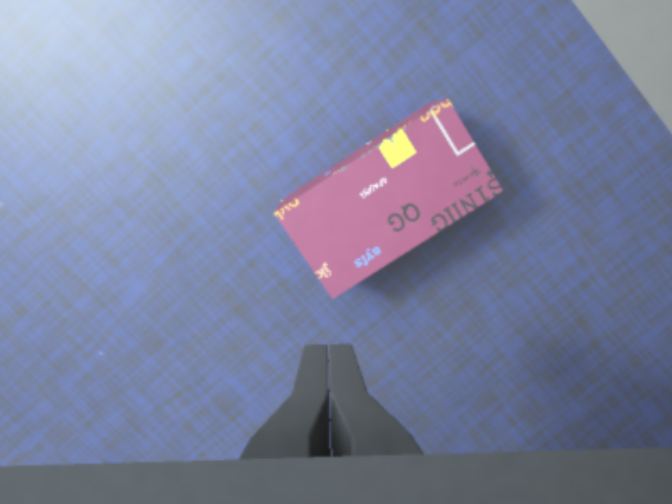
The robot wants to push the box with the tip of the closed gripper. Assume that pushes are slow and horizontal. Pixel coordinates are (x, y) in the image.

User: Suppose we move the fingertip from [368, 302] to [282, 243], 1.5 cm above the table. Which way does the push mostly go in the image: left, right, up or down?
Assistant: left

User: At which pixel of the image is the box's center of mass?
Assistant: [382, 196]

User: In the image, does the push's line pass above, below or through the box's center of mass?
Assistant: Below it

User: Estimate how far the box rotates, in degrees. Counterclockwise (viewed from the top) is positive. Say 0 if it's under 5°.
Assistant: -36
